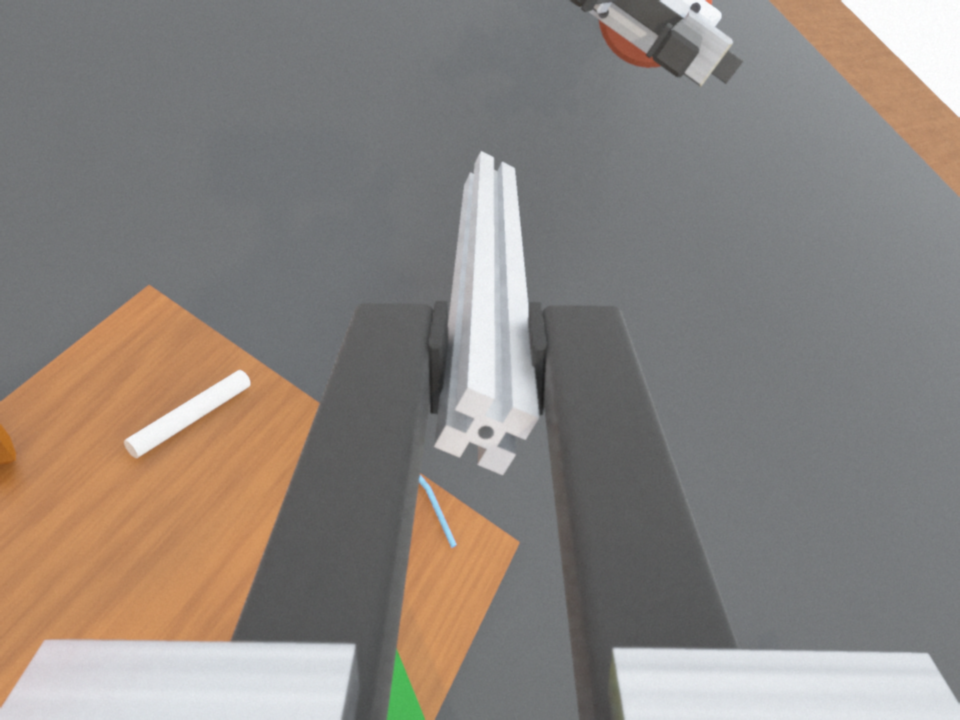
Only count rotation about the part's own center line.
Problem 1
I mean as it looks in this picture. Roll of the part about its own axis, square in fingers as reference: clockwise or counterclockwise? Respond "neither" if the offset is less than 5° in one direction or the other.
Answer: clockwise
